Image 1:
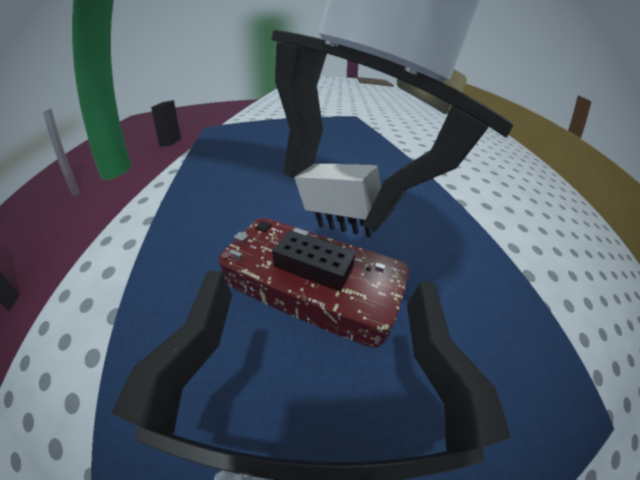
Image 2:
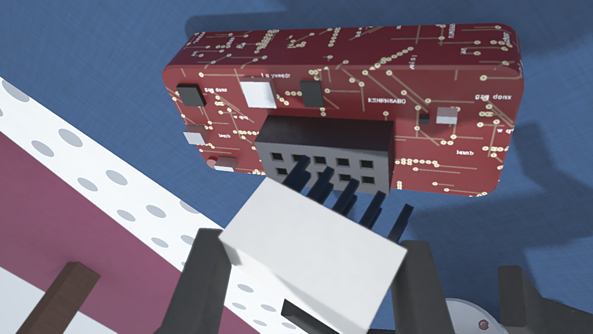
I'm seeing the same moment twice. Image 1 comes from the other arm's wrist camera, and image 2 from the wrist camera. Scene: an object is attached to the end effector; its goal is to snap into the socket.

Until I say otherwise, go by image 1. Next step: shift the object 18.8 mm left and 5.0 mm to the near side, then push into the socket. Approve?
No. Tilt the object's rear end 16 degrees right and 4 degrees to the near side, pivoting on its leading end. Roll it 11 degrees counterclockwise, as seen from its rear end. Then make that move, and slide it straight in.
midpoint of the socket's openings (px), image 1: (313, 250)
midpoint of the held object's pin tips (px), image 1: (347, 226)
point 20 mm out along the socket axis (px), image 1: (314, 224)
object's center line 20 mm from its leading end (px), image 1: (340, 196)
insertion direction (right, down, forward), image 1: [-0.01, 0.77, 0.64]
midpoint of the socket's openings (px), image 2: (321, 168)
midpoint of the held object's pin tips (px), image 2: (354, 189)
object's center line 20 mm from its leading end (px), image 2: (319, 244)
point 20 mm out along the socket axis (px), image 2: (305, 215)
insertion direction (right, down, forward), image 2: [0.29, -0.73, 0.62]
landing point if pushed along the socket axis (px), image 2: (364, 149)
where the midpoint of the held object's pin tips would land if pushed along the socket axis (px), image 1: (345, 247)
